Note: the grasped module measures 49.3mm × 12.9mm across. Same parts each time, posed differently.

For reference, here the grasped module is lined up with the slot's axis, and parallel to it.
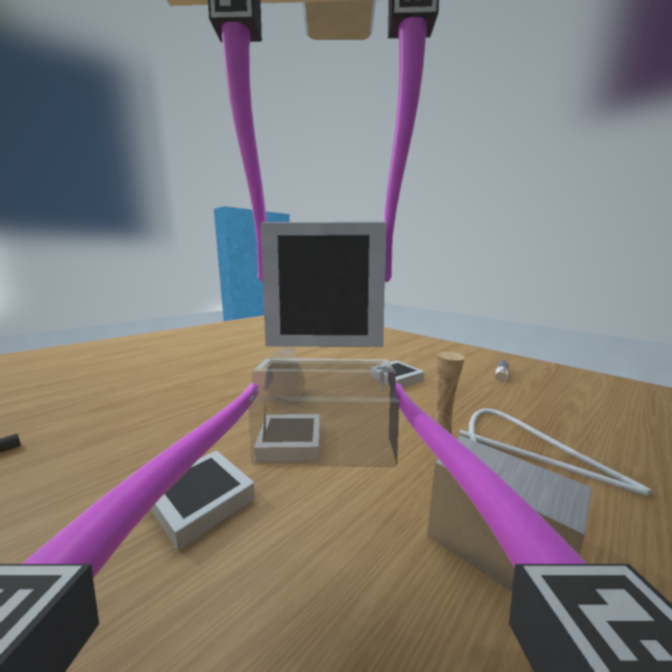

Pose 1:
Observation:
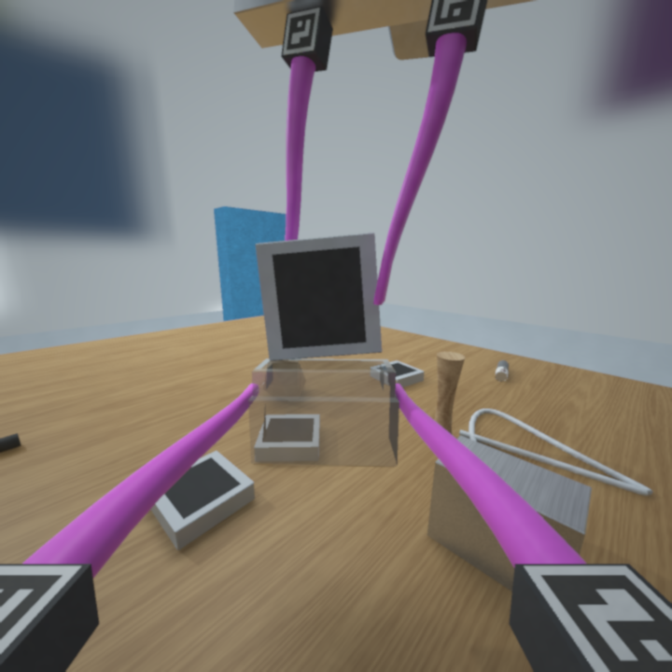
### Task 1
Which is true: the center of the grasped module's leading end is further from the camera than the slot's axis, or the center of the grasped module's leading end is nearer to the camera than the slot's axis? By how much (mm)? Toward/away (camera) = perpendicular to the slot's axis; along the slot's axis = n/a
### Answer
4 mm further
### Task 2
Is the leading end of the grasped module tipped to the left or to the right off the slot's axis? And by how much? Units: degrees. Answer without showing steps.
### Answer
5° right
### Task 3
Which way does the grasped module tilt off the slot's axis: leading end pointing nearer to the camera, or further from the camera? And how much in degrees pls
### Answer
0°
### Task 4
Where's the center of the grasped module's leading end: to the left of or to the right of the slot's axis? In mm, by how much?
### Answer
1 mm right
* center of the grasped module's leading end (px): (326, 353)
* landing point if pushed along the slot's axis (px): (326, 362)
